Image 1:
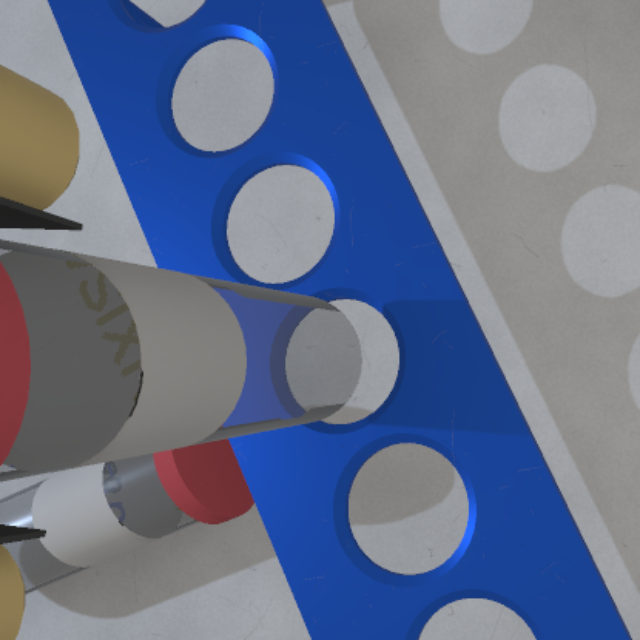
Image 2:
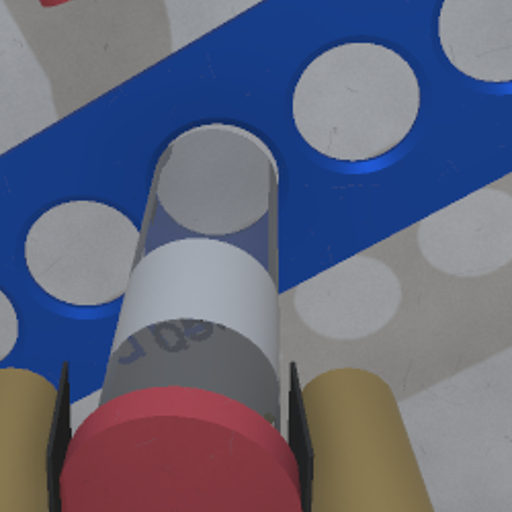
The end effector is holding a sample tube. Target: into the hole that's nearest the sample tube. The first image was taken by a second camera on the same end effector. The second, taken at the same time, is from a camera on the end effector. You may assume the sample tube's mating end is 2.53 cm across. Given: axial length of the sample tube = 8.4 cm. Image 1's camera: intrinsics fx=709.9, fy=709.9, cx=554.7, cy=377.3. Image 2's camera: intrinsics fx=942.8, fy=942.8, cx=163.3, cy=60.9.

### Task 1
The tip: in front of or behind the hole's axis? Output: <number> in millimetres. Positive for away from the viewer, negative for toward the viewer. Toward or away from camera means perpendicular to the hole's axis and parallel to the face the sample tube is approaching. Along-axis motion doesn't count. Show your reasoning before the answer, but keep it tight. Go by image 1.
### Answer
Image 1: tip at (303, 359), hole at (336, 360)
Image 2: tip at (215, 182), hole at (217, 184)
Let g be the gap along the axis, d the offset away from image 1's camera, and s the offset downward in image 1
s ≈ 1.1 mm
In image 1 it looks 6.2 mm out along the axis: 0.48 g + 0.88 d - 0.01 s = 6.2
In image 2 it looks -0.4 mm out along the axis: 0.42 g - 0.89 d - 0.18 s = -0.4
Solving: g = 6.7 mm, d = 3.4 mm
Answer: 3.4

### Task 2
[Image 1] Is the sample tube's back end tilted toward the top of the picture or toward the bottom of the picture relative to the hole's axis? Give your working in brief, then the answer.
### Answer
Tip at (303, 359)
50 mm back along its center line: (118, 360)
If it were straight, that would be at (97, 322)
The difference has a component of 32.9 px toward the bottom of the picture
At about 7.7 px/mm, that's 32.9 / 7.7 = 4.3 mm
Its back end leans asin(4.3 / 50) = 5° that way, so its tip points toward the top of the picture
Answer: Down

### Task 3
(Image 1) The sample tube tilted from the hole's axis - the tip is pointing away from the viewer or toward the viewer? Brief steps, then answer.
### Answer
Tip at (303, 359)
50 mm back along its center line: (118, 360)
If it were straight, that would be at (97, 322)
The difference has a component of 26.1 px toward the viewer
At about 6.57 px/mm, that's 26.1 / 6.57 = 4.0 mm
Its back end leans asin(4.0 / 50) = 5° that way, so its tip points away from the viewer
Answer: Away

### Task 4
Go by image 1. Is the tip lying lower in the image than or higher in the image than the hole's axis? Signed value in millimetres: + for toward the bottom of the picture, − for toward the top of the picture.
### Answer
1.1
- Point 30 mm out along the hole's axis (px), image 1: (247, 343)
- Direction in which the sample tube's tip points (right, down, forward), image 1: [0.13, -0.03, 0.99]
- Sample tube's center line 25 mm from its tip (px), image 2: (207, 249)
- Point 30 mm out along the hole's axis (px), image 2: (223, 254)
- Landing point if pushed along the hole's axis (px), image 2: (213, 169)
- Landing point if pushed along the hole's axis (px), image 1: (320, 362)
